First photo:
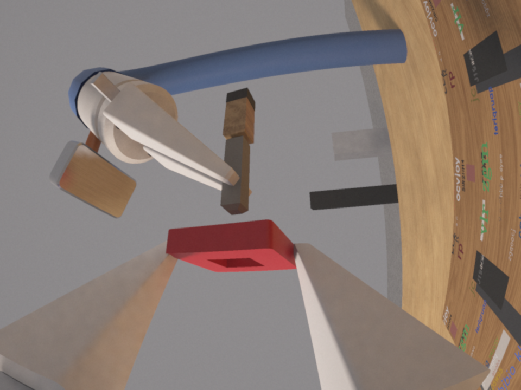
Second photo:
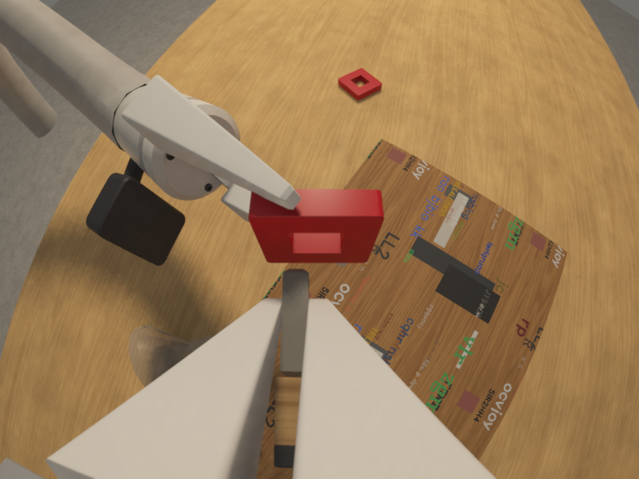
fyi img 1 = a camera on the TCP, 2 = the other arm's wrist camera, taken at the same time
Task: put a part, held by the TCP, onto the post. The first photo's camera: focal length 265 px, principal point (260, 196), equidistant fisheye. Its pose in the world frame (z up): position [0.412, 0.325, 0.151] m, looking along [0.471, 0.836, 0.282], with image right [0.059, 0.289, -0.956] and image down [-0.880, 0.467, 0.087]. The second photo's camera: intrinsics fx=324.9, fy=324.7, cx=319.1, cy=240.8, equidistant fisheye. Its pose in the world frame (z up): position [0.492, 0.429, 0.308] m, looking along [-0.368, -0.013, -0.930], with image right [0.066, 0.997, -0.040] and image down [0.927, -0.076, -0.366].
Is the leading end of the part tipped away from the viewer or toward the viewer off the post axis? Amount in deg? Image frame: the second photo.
0.4° away
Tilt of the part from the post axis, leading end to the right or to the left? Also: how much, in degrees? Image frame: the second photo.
0.0°
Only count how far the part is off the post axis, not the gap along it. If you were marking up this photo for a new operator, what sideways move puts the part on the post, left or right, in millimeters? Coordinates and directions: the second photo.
Left, 7.2 mm
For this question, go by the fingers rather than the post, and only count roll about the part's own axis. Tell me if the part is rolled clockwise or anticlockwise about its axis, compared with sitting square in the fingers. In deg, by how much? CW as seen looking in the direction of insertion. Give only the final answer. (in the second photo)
20.4° anticlockwise
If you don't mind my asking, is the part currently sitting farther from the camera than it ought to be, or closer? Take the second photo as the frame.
closer
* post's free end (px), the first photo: (234, 212)
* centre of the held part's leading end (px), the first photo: (237, 240)
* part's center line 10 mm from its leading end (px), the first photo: (236, 262)
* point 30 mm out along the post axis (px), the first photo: (231, 283)
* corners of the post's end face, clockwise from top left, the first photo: (226, 210), (237, 209), (242, 213), (231, 215)
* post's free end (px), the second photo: (296, 271)
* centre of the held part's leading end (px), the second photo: (316, 243)
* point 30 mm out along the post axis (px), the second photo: (298, 200)
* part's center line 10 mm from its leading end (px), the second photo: (316, 220)
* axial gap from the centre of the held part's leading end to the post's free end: 10.2 mm
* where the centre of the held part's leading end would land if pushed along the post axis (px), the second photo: (316, 269)
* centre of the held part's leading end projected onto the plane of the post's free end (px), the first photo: (238, 218)
